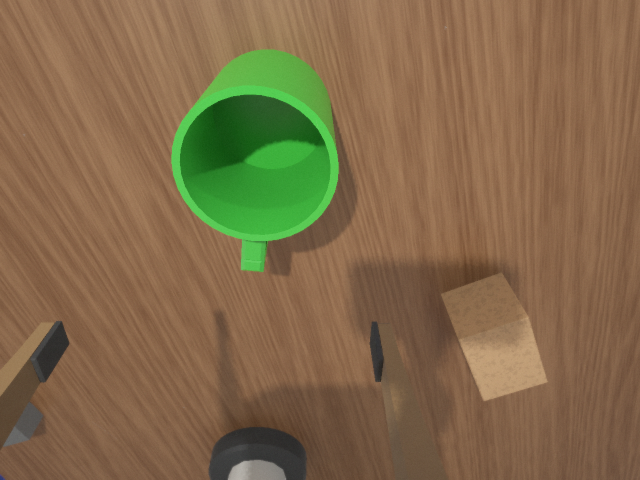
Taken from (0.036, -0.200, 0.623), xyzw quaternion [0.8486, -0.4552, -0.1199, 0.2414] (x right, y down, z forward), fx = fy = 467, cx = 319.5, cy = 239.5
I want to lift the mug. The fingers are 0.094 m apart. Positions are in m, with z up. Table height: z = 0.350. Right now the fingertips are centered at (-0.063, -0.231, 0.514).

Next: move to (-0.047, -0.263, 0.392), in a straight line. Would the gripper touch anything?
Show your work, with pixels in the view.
Path of the gripper's tip: (219, 332) to (323, 181)
Height above the table: 0.164 m to 0.042 m
After 0.083 m, a finger hits the mug at (196, 213).
Answer: Yes

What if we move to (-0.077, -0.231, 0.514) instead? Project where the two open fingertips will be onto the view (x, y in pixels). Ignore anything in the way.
(52, 359) and (344, 359)

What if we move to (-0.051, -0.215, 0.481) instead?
(74, 226) and (344, 227)
